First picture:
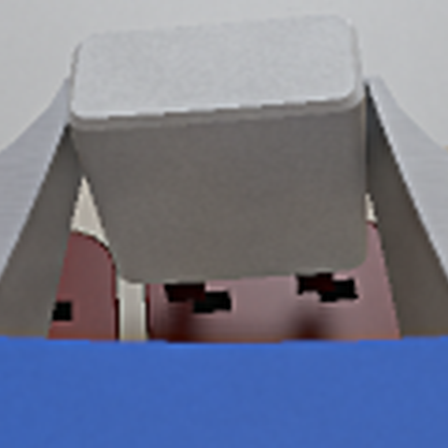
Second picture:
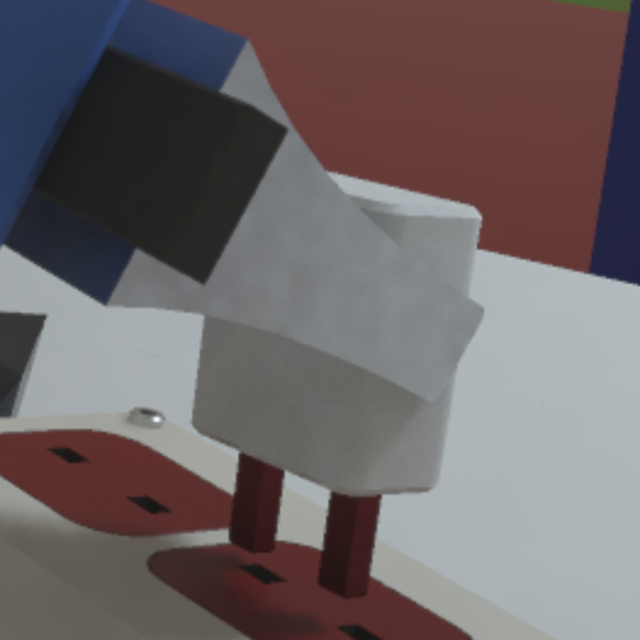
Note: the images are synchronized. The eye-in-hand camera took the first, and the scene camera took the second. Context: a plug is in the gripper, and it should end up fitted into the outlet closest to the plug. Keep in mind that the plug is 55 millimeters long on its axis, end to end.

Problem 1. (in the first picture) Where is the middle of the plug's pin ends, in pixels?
(251, 289)
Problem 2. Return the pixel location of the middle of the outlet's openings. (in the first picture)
(274, 296)
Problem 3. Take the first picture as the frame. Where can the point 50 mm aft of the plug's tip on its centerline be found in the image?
(216, 89)
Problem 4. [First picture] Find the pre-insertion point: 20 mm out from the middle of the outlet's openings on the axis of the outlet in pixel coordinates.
(279, 229)
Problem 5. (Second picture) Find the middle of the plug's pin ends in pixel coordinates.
(294, 569)
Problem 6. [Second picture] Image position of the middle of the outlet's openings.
(310, 603)
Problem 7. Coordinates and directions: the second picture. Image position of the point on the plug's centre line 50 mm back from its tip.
(343, 220)
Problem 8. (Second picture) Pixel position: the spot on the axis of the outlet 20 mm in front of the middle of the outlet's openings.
(340, 473)
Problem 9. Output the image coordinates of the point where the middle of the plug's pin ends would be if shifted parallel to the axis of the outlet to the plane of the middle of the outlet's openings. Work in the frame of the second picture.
(289, 592)
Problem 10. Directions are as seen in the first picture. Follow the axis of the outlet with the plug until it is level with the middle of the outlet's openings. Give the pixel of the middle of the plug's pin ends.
(250, 300)
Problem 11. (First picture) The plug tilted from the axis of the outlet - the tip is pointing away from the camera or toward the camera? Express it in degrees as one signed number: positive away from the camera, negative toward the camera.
1.2
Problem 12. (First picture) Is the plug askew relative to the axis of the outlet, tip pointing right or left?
Right
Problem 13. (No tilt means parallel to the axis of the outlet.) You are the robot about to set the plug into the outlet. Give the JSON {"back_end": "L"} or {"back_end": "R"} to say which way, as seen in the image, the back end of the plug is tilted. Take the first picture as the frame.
{"back_end": "L"}
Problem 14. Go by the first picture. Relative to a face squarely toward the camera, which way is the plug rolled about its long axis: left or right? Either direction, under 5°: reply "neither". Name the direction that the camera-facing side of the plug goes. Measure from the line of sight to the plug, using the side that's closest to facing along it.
Left
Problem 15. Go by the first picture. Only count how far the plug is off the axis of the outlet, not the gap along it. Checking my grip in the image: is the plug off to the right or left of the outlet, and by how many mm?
Left, 4 mm
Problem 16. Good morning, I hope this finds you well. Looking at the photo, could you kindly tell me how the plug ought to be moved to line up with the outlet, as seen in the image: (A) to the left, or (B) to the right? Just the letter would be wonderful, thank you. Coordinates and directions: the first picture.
B
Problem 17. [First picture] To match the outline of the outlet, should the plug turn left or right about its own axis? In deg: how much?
Right, 5.5°
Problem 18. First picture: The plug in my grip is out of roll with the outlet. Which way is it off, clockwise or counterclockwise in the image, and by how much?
Clockwise, by 5.5°.
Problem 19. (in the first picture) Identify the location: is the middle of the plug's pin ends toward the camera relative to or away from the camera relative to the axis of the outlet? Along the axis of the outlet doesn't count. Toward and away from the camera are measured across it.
Toward
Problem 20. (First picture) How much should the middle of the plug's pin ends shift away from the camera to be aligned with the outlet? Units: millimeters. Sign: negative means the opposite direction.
1
